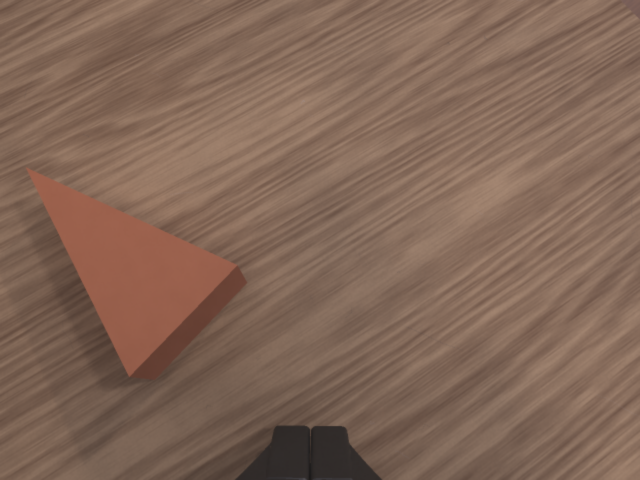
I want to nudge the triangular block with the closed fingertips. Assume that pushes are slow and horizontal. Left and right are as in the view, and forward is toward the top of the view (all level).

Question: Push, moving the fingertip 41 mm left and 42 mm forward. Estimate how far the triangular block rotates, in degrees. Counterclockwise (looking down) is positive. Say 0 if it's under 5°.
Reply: 0
